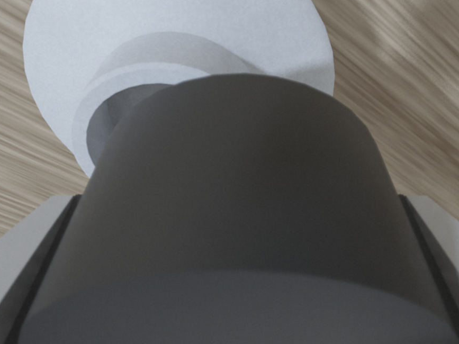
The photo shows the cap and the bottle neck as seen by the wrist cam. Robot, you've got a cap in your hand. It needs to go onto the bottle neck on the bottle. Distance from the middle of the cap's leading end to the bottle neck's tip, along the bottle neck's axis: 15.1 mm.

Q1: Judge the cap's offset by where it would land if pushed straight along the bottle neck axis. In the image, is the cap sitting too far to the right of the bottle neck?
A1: Yes
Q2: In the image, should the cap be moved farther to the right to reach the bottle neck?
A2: No
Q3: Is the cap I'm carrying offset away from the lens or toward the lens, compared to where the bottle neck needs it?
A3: It's offset toward the lens.
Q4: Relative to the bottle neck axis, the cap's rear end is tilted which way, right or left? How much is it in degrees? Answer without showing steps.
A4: 0°
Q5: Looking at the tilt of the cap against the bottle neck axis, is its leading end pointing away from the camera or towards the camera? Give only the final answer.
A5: towards
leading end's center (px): (240, 190)
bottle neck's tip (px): (169, 154)
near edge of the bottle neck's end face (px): (172, 69)
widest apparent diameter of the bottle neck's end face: 193 px
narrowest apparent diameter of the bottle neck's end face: 144 px
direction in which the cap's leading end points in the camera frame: [0.02, -0.65, 0.76]
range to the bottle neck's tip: 8.3 cm
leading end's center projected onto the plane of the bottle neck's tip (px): (240, 141)
